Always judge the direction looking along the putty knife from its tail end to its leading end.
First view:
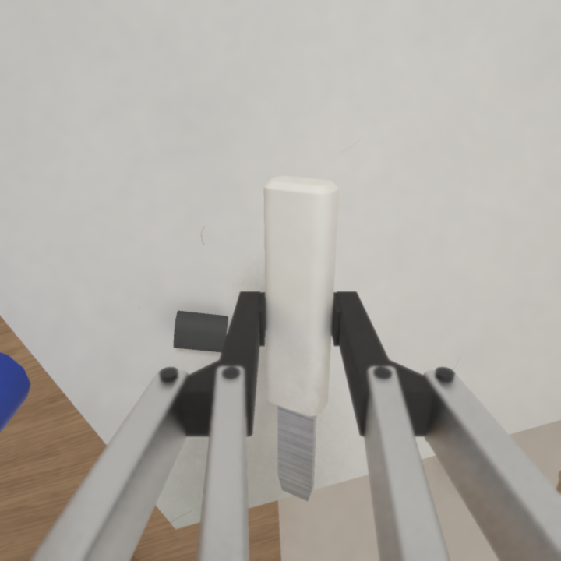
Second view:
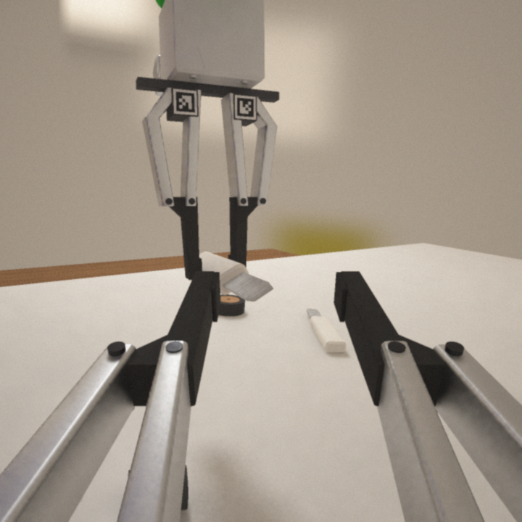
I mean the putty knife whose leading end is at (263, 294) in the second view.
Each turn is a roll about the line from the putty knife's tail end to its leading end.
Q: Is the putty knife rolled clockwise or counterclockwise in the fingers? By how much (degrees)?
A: clockwise, 28°
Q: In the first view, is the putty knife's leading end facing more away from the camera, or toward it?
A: away
